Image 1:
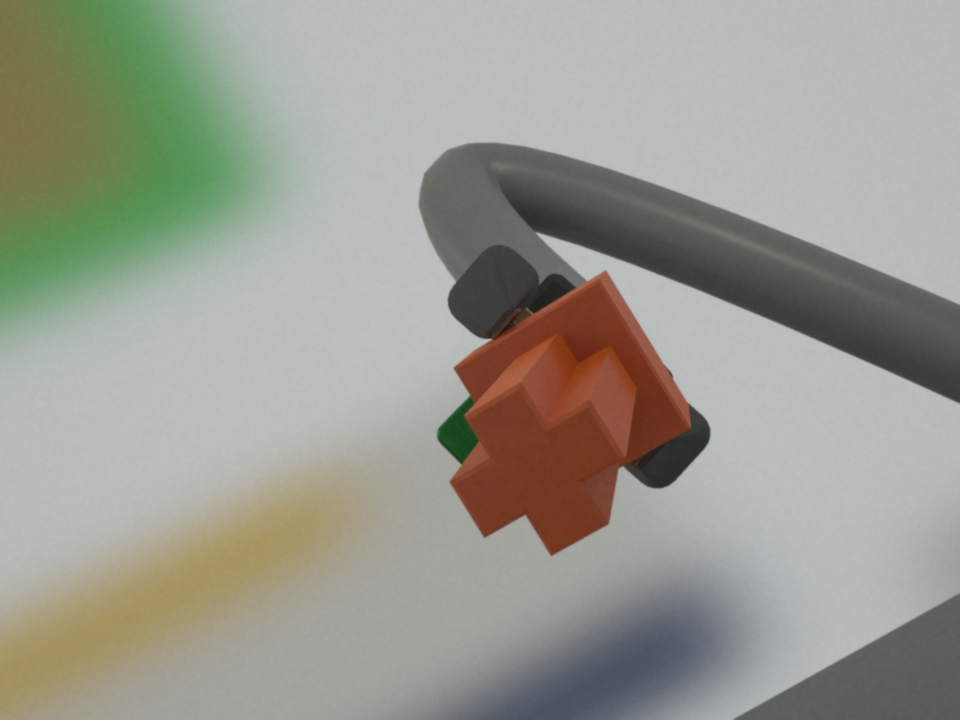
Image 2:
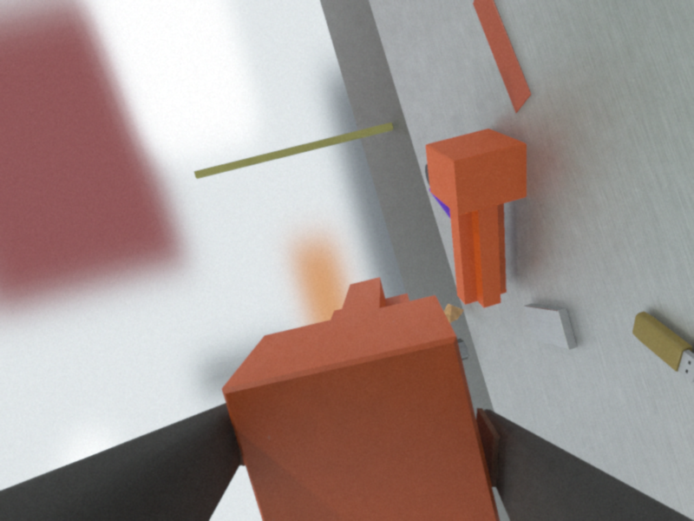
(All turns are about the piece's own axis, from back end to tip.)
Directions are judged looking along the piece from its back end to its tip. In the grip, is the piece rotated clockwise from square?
no
